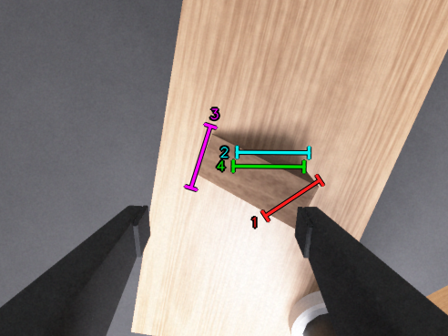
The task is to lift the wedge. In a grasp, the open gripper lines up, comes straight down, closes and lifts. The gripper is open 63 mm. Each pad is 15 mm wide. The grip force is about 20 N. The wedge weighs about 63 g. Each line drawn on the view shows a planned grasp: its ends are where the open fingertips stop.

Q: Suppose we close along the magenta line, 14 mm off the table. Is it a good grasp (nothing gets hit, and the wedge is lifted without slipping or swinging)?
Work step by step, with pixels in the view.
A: Open fingertips: [190, 188] and [210, 126]
Way in: clear.
Between the pads: nothing. They close 8 mm short of it.
Answer: No
